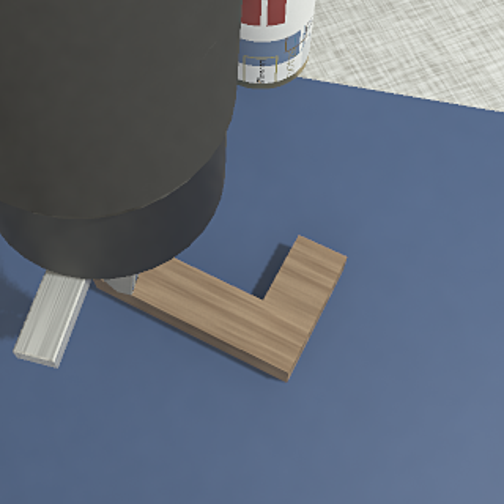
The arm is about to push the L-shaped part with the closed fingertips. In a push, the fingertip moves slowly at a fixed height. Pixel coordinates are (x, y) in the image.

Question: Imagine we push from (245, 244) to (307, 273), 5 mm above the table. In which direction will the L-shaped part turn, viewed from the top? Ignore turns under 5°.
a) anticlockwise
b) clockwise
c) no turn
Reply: b
